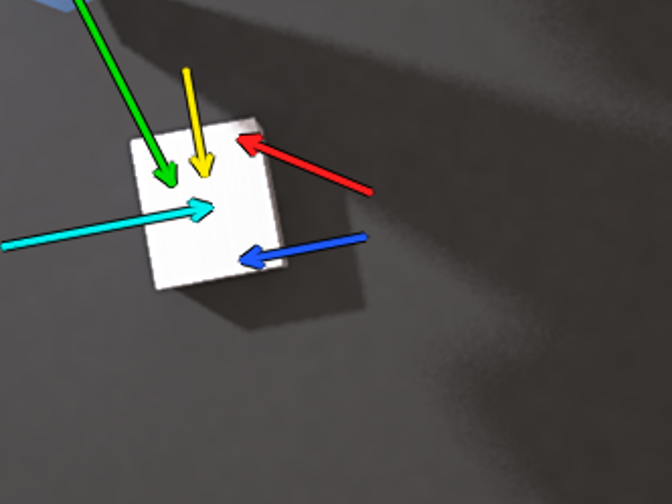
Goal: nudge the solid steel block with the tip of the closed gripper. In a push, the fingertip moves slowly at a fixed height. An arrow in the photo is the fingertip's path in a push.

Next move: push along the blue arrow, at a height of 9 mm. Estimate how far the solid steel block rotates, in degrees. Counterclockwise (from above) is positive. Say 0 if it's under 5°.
-28
